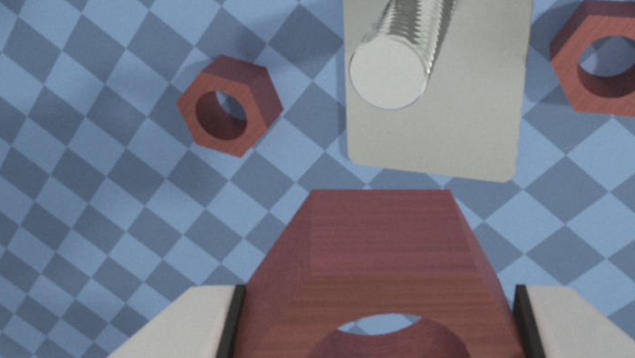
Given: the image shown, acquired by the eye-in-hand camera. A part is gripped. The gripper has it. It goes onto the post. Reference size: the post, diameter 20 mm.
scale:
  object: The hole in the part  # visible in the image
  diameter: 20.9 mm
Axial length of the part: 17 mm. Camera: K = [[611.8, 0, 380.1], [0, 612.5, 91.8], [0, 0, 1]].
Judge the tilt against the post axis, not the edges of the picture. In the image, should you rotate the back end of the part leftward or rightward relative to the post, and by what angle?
Leftward, 17°
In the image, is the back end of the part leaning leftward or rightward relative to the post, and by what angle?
Rightward, 17°
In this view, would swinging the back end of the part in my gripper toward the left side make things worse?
No
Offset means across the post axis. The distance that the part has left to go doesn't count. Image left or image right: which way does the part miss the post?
Image right
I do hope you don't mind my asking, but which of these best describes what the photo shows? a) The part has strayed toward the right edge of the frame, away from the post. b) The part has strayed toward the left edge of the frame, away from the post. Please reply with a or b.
a
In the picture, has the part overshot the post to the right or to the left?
It has overshot to the right.
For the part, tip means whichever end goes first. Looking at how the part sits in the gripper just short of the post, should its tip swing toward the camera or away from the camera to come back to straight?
Its tip should swing 8° toward the camera.
